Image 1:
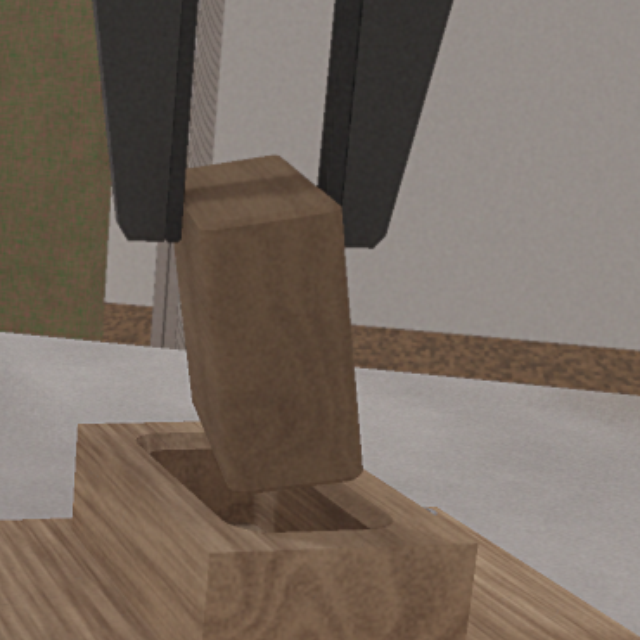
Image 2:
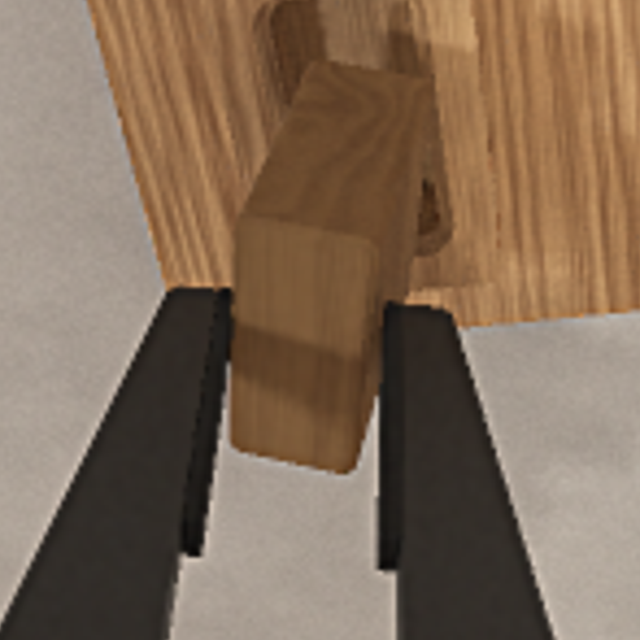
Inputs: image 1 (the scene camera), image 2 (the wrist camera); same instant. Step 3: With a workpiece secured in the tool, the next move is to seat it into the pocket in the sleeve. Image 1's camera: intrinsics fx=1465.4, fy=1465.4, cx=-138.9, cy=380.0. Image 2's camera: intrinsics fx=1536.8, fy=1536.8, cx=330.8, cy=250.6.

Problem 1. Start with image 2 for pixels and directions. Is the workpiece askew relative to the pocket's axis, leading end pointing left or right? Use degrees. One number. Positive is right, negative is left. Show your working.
Leading end at [361, 184]
30 mm back along its center line: [304, 336]
If it were straight, that would be at [355, 331]
The difference has a component of 50.6 px left
At about 8.84 px/mm, that's 50.6 / 8.84 = 5.7 mm
Its tail end leans asin(5.7 / 30) = 11° that way, so its leading end points right
Final answer: 11

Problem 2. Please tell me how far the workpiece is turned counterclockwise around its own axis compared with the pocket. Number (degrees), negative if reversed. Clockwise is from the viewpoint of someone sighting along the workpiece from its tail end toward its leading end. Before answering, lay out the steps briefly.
Across its leading end, its midline runs from [307, 174] to [415, 195]
Matched to the pocket, that would run from [308, 184] to [415, 184]
So it's rolled about 13° clockwise
Final answer: -13

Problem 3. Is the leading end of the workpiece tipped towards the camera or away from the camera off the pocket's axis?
towards

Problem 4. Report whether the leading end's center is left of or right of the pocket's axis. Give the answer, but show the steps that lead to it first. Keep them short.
Leading end at [361, 184], pocket at [357, 132]
Gap along the axis ≈ 6.5 mm
Pushed straight in, it lands at [362, 157]
Its miss has a component of 5.8 px right
Scale that way ≈ 7.63 px/mm
Offset = 5.8 / 7.63 = 0.8 mm
Final answer: right

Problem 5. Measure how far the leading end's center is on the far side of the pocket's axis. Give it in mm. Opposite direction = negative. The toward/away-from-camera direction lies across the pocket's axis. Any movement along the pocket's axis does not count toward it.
3.8
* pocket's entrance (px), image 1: [254, 476]
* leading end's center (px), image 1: [270, 438]
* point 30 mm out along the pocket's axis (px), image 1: [273, 254]
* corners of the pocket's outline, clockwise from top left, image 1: [143, 437], [259, 434], [385, 523], [247, 527]
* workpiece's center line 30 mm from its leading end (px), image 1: [247, 213]
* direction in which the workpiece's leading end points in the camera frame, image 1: [0.17, 0.94, 0.29]
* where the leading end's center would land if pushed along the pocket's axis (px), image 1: [266, 485]

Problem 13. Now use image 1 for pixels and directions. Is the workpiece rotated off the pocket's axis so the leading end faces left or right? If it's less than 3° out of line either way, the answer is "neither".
right

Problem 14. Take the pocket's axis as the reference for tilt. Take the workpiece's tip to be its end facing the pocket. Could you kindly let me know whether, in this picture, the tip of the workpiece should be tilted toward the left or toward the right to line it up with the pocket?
The tip should be tilted toward the left.
